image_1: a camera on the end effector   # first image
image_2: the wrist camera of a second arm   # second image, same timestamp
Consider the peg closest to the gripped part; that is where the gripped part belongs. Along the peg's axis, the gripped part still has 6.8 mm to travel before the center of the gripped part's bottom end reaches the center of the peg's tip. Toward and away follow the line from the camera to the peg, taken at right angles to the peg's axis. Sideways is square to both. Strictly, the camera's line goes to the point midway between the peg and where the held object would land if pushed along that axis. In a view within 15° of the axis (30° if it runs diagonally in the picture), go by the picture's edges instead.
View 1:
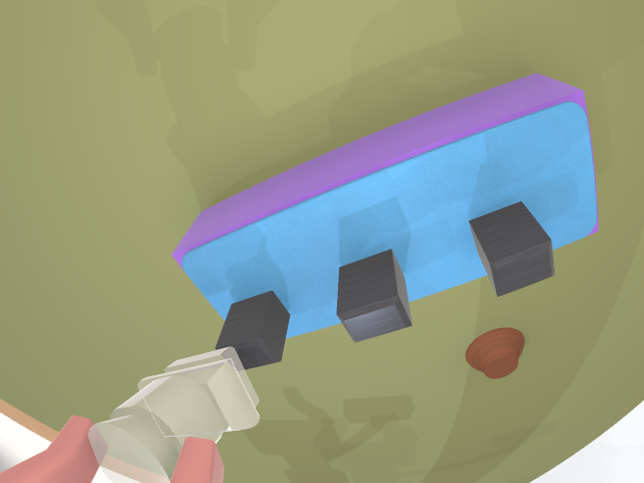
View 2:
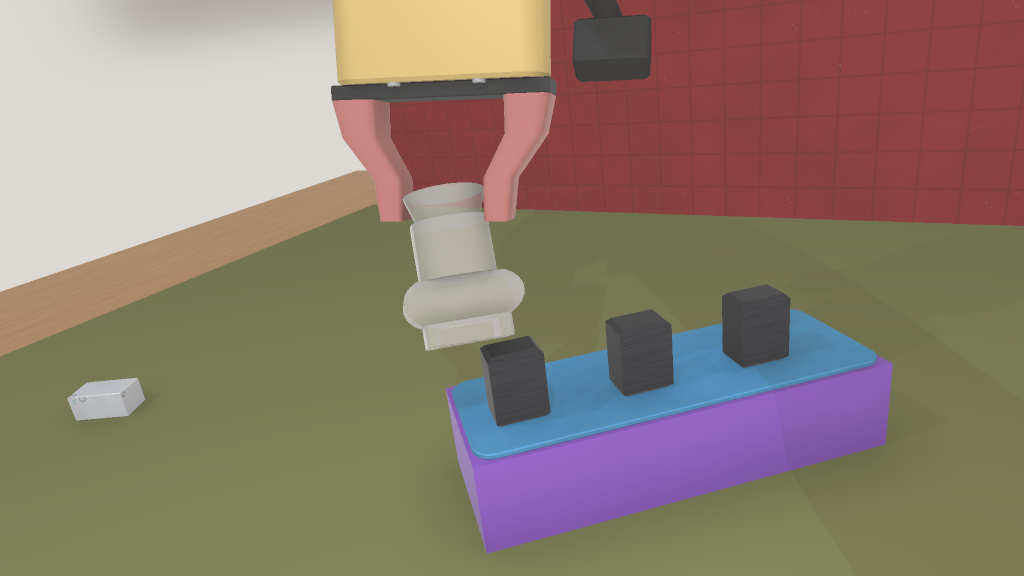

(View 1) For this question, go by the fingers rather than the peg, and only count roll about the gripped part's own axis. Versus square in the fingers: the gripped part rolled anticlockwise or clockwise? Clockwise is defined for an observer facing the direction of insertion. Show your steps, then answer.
Across its leading end, its midline runs from [202, 353] to [228, 407]
Square in the fingers, that would run from [211, 353] to [219, 407]
So it's rolled about 21° anticlockwise
Final answer: anticlockwise
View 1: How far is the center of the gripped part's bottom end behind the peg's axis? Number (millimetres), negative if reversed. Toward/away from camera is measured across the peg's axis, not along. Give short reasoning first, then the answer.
View 1: leading end at [215, 381], peg at [246, 358]
View 2: leading end at [469, 342], peg at [510, 346]
Let g be the gap along the axis, d the offset away from view 1's camera, and s the offset to the right in view 1
s ≈ -9.9 mm
In view 1 it looks 13.7 mm out along the axis: 0.8 g + 0.59 d + 0.02 s = 13.7
In view 2 it looks 3.6 mm out along the axis: 0.9 g - 0.35 d - 0.25 s = 3.6
Solving: g = 6.8 mm, d = 14.3 mm
Final answer: 14.3
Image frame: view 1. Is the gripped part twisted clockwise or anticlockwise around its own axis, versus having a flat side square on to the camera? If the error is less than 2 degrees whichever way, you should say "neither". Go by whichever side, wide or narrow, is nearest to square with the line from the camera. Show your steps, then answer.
Across its leading end, its midline runs from [202, 353] to [228, 407]
Square to the camera, that would run from [193, 358] to [238, 403]
So it's rolled about 25° clockwise
Final answer: clockwise
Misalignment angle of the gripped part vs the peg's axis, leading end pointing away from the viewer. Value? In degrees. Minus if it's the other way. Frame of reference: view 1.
20
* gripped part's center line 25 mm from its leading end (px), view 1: [185, 410]
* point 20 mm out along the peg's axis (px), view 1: [236, 398]
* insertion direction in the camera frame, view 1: [0.06, -0.54, 0.84]
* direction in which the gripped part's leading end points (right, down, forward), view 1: [0.21, -0.14, 0.97]
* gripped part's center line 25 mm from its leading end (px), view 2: [458, 281]
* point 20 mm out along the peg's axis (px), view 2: [504, 301]
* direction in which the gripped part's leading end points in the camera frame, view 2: [0.17, 0.98, -0.09]
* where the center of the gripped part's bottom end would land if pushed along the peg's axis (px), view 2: [471, 357]
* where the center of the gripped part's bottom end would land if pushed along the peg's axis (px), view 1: [219, 369]
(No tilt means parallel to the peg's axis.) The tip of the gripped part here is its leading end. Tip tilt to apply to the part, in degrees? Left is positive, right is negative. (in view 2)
+2°
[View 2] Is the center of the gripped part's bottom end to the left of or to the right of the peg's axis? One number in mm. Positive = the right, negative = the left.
-16.5
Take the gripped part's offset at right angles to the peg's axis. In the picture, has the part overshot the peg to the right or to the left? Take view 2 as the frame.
It has overshot to the left.
